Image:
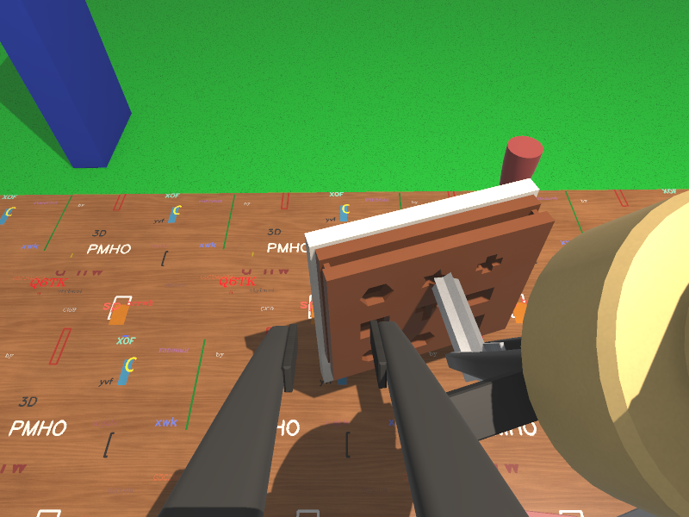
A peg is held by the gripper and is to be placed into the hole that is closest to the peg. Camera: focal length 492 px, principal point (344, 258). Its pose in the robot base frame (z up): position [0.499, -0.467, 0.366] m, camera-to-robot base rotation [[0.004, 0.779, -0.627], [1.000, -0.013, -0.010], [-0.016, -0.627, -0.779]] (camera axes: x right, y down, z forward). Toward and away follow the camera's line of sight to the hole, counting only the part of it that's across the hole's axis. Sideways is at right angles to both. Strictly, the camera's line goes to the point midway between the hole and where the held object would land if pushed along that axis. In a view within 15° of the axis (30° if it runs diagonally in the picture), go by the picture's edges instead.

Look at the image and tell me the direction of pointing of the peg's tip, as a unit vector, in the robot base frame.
[-0.98, -0.18, 0.00]
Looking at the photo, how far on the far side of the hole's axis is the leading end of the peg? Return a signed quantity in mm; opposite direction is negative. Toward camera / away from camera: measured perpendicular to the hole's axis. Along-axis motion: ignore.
5
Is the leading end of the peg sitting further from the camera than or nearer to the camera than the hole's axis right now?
Further
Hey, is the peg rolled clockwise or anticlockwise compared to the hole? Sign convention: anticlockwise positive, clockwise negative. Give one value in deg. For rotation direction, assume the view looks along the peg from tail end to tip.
0.0
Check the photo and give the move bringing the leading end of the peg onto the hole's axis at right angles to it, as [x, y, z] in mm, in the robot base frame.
[1.8, -5.7, 3.1]
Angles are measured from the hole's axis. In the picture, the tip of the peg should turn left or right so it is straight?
left
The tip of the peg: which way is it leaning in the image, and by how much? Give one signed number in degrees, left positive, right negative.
-6.7°
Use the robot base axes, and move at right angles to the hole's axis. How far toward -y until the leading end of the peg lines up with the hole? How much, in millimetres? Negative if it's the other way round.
6
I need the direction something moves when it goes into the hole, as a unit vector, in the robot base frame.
[-0.95, -0.30, 0.00]
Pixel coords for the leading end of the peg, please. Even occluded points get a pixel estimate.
(444, 281)
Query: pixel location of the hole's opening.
(434, 279)
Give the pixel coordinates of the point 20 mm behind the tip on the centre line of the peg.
(455, 311)
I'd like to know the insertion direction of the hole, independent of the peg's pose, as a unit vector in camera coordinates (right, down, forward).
[-0.30, -0.74, 0.60]
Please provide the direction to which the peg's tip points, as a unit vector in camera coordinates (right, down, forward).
[-0.18, -0.76, 0.62]
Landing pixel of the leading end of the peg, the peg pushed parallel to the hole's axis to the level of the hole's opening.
(443, 280)
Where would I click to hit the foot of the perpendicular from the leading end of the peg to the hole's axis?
(435, 280)
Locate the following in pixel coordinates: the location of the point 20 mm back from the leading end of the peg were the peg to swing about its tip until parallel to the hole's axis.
(460, 310)
